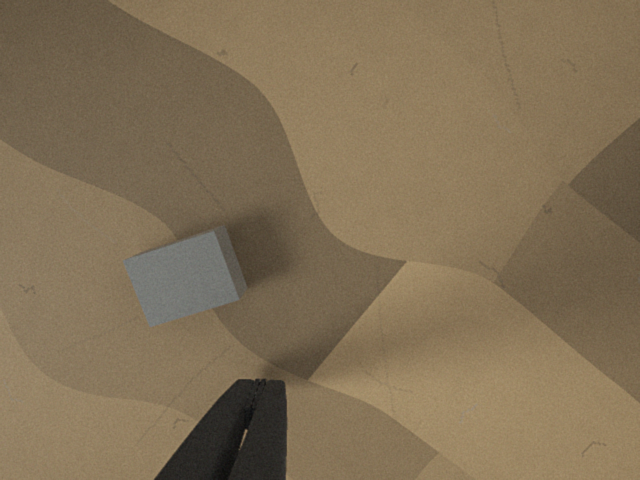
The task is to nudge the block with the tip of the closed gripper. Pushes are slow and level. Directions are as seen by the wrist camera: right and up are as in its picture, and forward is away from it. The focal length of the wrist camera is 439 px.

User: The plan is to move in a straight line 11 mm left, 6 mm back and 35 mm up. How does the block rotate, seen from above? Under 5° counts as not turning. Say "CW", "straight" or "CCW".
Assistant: CCW
